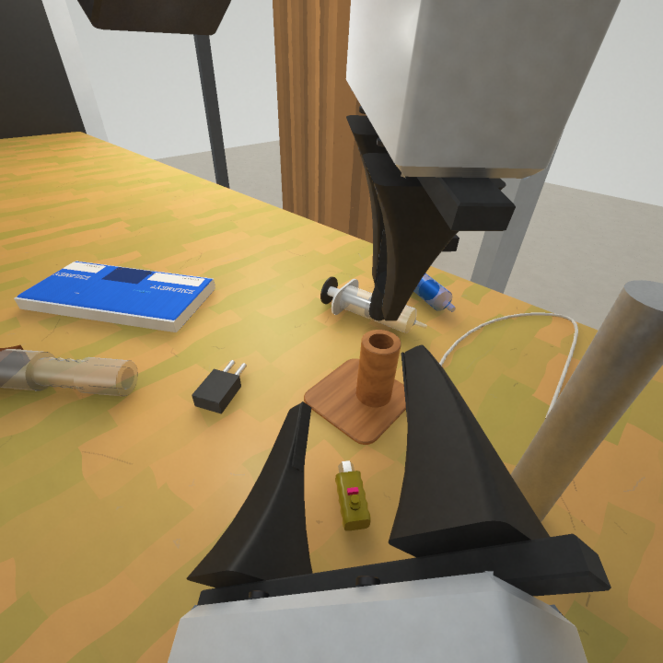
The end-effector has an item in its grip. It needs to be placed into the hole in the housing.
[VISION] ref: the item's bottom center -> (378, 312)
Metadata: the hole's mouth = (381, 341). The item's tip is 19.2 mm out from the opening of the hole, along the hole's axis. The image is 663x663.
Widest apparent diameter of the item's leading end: 19 px
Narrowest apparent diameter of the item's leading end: 17 px
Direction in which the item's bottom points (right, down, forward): [-0.07, 0.34, 0.94]
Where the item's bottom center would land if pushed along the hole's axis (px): (374, 342)
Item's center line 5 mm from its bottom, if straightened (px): (379, 303)
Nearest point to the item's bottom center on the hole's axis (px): (385, 310)

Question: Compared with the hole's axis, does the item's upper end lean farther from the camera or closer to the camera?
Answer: Closer

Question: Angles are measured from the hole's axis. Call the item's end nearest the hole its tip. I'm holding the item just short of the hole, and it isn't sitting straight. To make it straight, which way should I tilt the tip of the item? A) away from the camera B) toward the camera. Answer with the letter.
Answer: B

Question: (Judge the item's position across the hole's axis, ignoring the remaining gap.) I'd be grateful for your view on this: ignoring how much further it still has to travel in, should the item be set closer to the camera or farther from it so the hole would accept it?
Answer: farther

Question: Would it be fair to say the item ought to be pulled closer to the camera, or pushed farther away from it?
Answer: pushed

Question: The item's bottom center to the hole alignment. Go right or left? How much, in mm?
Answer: Right, 3.4 mm

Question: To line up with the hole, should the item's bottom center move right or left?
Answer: Right
